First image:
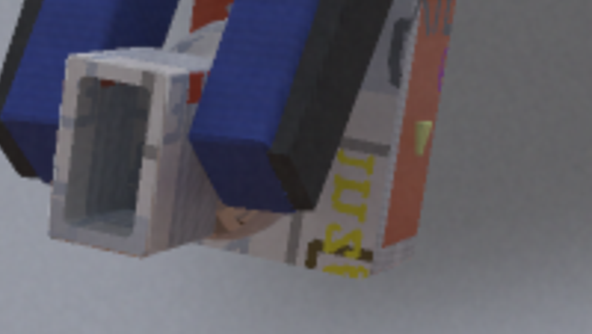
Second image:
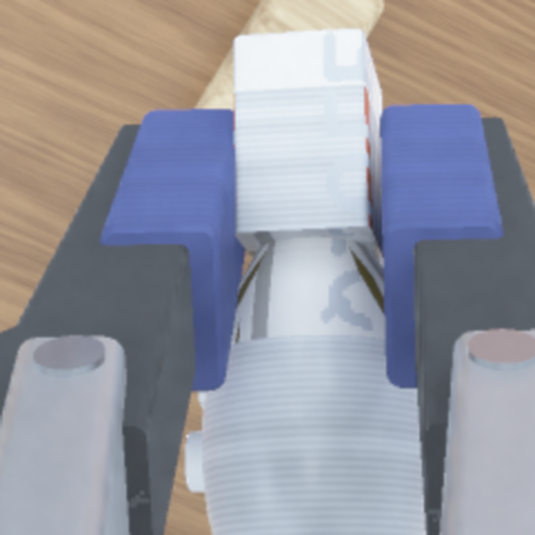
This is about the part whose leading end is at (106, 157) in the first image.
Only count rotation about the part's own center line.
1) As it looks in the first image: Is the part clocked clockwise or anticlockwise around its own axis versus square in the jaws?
clockwise
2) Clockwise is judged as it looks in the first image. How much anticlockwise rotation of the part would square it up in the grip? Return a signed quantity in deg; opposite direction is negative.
5
